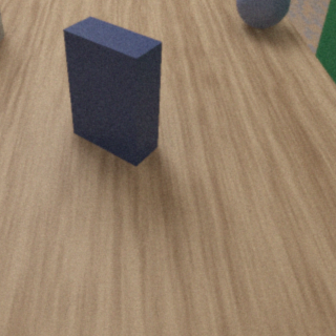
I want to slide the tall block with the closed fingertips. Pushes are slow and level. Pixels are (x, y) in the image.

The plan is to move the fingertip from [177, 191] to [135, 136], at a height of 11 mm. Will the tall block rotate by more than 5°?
Yes.
